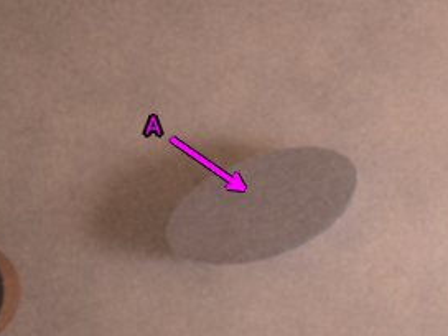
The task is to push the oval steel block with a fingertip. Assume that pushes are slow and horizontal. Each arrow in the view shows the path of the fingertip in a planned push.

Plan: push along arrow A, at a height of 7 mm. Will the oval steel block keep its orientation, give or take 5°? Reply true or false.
true
